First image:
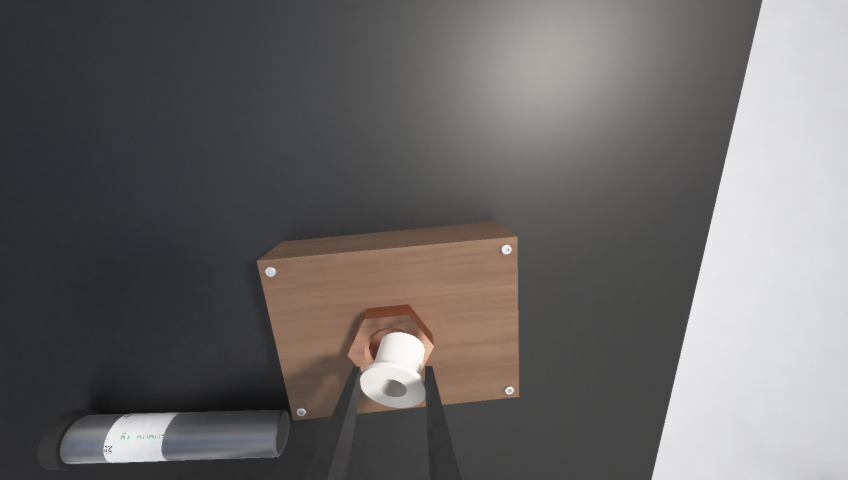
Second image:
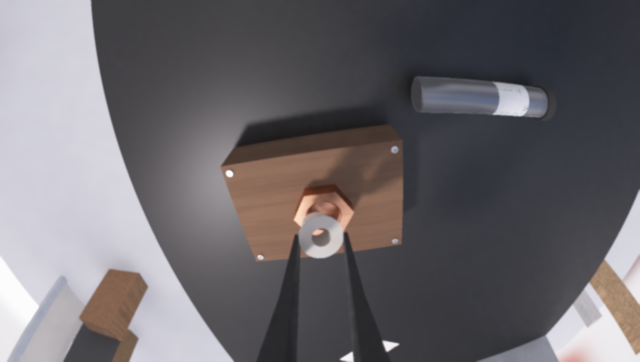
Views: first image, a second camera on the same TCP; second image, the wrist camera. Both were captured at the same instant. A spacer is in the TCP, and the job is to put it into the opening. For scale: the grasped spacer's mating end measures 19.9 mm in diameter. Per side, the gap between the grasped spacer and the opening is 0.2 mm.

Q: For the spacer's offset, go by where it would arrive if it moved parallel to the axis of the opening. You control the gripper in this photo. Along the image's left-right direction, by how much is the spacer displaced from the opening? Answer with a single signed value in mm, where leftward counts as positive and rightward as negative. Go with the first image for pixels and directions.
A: -5.2 mm
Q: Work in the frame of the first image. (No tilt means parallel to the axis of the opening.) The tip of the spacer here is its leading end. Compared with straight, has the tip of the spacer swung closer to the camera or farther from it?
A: closer
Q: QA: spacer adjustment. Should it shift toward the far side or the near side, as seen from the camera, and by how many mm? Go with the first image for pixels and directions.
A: Far side, 4.8 mm
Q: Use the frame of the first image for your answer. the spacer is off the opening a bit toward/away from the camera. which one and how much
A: toward, 4.8 mm
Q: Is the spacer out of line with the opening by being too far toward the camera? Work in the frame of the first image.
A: Yes
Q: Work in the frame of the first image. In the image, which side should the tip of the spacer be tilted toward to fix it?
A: Left
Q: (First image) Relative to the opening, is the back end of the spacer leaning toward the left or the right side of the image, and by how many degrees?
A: Toward the left side, 10 degrees
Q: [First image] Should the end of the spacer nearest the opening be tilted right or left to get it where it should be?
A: left
